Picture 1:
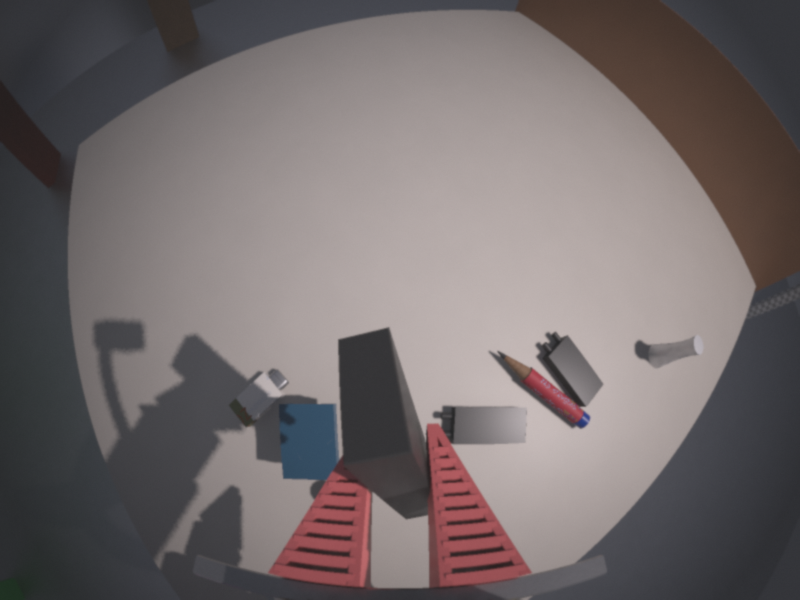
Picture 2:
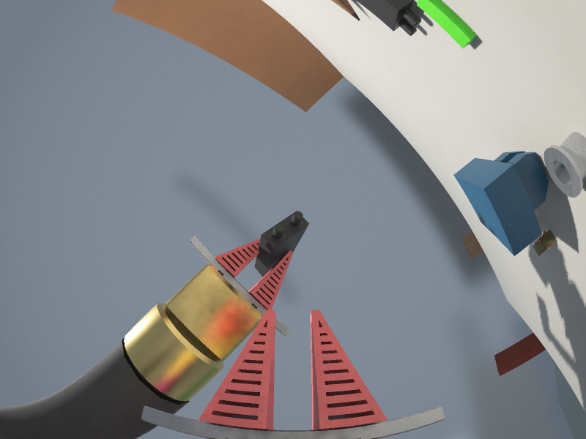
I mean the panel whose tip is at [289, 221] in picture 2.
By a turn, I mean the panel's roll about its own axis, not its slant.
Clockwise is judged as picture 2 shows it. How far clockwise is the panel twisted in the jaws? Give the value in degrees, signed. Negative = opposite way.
9
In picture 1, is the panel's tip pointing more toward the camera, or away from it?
Away
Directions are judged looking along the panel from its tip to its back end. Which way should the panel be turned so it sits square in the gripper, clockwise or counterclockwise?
Counterclockwise
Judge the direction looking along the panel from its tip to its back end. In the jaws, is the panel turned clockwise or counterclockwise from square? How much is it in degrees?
9° clockwise
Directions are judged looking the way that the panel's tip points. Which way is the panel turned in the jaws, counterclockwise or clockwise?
Counterclockwise
